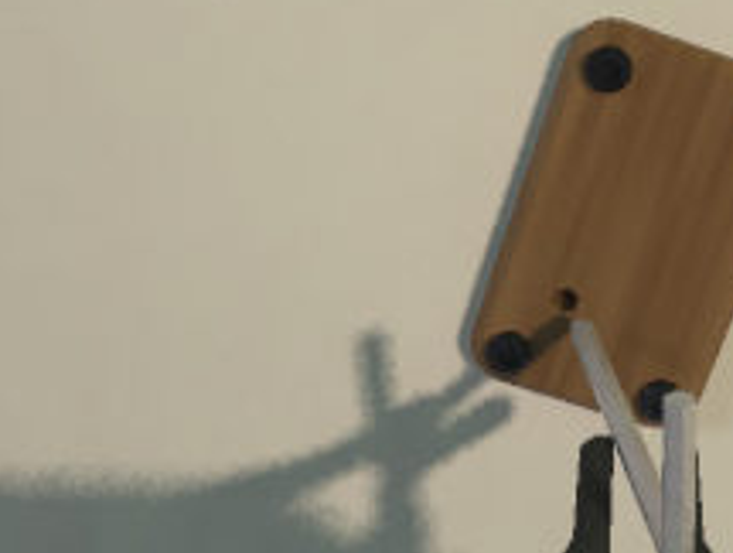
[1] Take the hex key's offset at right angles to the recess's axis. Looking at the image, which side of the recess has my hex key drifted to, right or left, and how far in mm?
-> Right, 2 mm
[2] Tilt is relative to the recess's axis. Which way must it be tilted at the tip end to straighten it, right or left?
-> right
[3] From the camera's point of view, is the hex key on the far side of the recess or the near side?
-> The far side
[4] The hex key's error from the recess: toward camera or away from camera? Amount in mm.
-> Away from camera, 1 mm.
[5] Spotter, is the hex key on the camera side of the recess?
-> No
